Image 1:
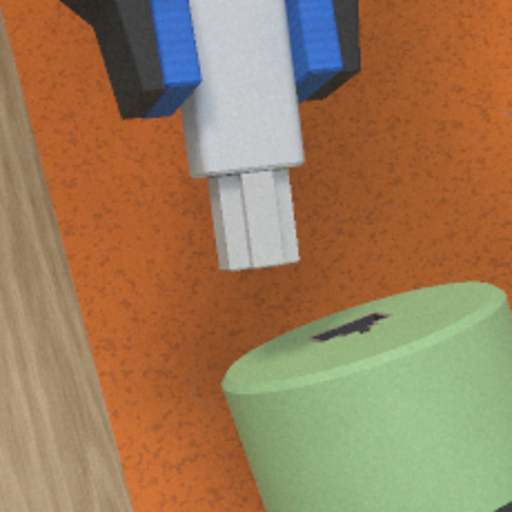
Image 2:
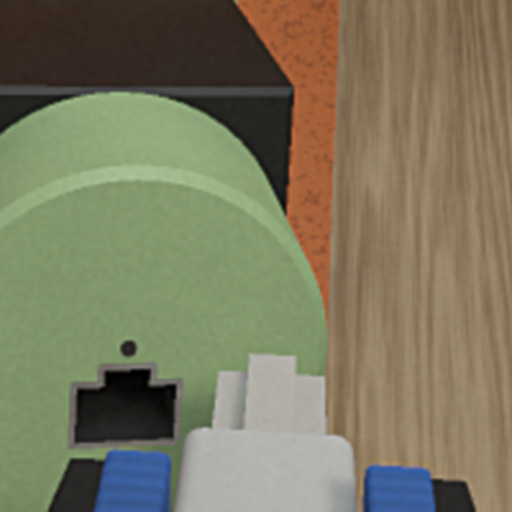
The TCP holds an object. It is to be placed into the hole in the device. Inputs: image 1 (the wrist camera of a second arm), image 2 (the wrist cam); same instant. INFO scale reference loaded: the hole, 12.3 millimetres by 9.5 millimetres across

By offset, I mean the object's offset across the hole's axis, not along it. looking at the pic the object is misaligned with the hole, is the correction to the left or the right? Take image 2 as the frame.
to the left
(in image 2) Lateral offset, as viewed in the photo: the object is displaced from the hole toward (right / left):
Right
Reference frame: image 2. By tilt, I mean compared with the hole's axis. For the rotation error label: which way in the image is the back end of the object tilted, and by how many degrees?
Left, 12°
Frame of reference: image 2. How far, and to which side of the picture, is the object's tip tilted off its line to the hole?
12° to the right
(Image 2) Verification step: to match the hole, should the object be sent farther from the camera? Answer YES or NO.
YES
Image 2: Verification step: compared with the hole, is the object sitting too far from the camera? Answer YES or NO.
NO
